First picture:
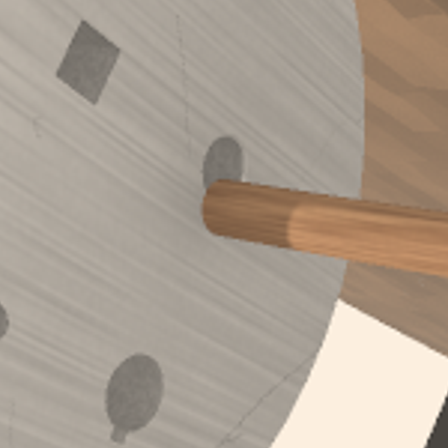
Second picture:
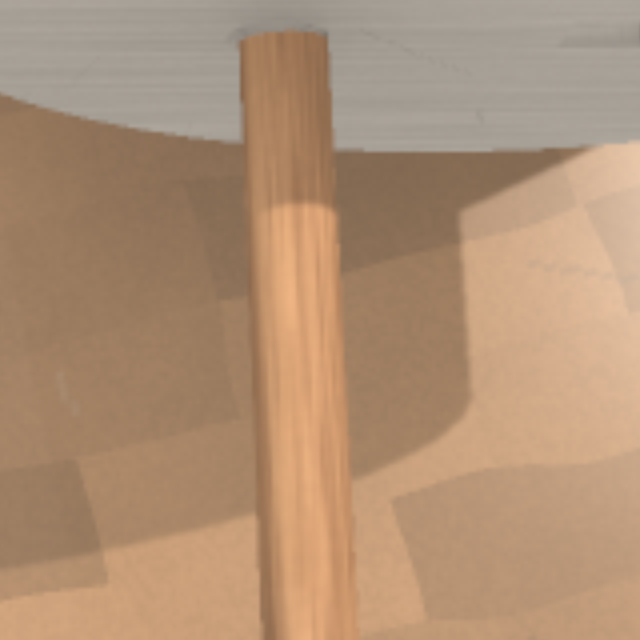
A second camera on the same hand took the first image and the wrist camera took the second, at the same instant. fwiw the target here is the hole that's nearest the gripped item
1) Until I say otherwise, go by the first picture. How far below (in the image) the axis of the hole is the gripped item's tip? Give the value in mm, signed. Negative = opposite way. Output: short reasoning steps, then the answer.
Tip at (221, 207), hole at (225, 167)
Gap along the axis ≈ 1.5 mm
Pushed straight in, it lands at (209, 204)
Its miss has a component of 39.2 px down in the image
Scale that way ≈ 10.67 px/mm
Offset = 39.2 / 10.67 = 3.7 mm
=> 3.7
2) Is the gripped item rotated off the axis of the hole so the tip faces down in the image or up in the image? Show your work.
Tip at (221, 207)
20 mm back along its center line: (397, 236)
If it were straight, that would be at (395, 247)
The difference has a component of 10.6 px up in the image
At about 11.87 px/mm, that's 10.6 / 11.87 = 0.9 mm
Its rear end leans asin(0.9 / 20) = 3° that way, so its tip points down in the image
=> down
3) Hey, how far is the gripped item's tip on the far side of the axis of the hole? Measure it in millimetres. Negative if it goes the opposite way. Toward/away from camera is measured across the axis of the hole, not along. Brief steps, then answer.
The first picture: tip at (221, 207), hole at (225, 167)
The second picture: tip at (283, 42), hole at (276, 37)
Let g be the gap along the axis, d the offset away from the first picture's camera, and s the offset downward in the first picture
s ≈ 3.7 mm
In the first picture it looks 0.3 mm out along the axis: 0.74 g + 0.67 d - 0.01 s = 0.3
In the second picture it looks 0.4 mm across the axis (right is positive): -0.98 d - 0.2 s = 0.4
Solving: g = 1.5 mm, d = -1.2 mm
=> -1.2
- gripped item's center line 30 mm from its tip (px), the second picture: (307, 573)
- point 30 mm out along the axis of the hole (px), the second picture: (293, 547)
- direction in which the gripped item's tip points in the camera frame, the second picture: [-0.03, -0.96, 0.27]
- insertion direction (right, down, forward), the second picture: [-0.01, -0.95, 0.31]
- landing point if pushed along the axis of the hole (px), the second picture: (282, 18)
